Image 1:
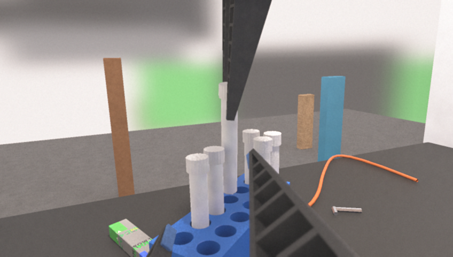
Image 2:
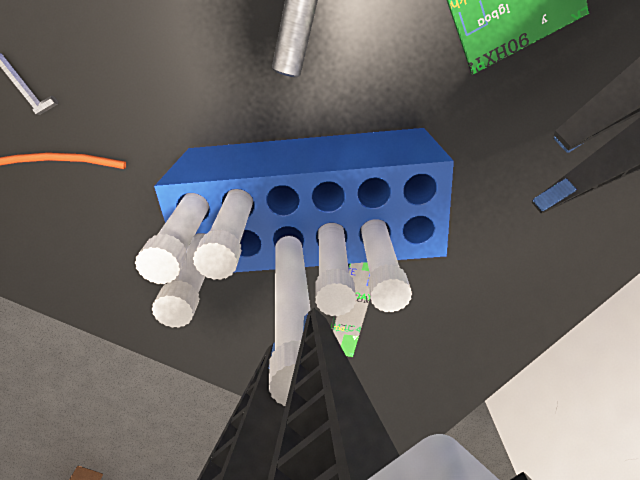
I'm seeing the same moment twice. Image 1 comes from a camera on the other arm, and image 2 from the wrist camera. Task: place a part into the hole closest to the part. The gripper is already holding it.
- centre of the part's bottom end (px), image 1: (229, 190)
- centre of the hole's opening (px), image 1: (229, 199)
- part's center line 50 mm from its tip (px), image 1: (229, 145)
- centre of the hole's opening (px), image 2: (288, 240)
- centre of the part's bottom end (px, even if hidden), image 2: (288, 247)
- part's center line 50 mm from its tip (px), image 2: (291, 292)
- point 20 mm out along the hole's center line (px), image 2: (286, 258)
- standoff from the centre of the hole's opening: 10 mm
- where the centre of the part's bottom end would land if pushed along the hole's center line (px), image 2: (289, 239)
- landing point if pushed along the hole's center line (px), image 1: (229, 199)

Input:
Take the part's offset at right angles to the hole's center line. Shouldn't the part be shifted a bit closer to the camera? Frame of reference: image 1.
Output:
No

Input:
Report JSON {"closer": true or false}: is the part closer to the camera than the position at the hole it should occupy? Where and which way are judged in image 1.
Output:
{"closer": true}

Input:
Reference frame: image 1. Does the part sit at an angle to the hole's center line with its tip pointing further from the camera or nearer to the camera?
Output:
further

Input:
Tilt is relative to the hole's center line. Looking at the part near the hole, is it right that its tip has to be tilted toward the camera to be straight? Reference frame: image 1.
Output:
Yes

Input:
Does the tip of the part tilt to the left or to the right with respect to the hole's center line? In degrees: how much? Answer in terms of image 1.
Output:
left, 1°

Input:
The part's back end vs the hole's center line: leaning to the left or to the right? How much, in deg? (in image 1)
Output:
right, 1°

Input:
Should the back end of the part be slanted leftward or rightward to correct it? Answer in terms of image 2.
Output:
It should be slanted leftward.

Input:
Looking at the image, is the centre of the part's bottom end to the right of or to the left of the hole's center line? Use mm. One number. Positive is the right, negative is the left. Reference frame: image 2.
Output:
+1
